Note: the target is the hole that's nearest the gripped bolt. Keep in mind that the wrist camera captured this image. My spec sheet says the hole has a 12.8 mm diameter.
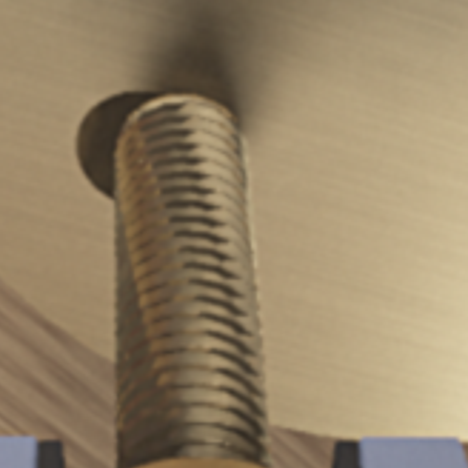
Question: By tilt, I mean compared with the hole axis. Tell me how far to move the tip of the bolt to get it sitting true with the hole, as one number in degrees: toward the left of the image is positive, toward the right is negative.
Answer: -8°
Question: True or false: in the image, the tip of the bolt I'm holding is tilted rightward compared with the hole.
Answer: False
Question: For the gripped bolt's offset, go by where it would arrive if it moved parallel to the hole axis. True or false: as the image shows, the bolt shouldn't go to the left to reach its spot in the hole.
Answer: False
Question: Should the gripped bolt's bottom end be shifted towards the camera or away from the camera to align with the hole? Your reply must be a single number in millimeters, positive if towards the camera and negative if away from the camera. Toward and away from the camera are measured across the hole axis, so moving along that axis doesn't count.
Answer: -1.9
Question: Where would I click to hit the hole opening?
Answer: (145, 152)
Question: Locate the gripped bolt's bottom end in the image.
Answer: (180, 148)
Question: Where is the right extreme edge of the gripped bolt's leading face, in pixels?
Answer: (243, 156)
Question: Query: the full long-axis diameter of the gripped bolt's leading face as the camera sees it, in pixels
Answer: 128 px
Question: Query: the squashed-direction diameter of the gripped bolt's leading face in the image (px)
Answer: 107 px
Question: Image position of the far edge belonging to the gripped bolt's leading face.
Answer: (170, 200)
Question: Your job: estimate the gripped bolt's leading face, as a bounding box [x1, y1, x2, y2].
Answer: [116, 92, 244, 200]
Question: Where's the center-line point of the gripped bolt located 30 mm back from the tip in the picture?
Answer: (190, 384)
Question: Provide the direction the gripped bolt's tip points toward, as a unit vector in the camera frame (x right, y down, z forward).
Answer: [-0.03, -0.79, 0.61]
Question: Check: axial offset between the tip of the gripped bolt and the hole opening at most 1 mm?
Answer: yes
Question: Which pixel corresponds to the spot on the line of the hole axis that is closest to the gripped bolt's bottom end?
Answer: (143, 158)
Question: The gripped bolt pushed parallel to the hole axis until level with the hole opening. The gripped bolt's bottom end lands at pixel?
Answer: (181, 142)
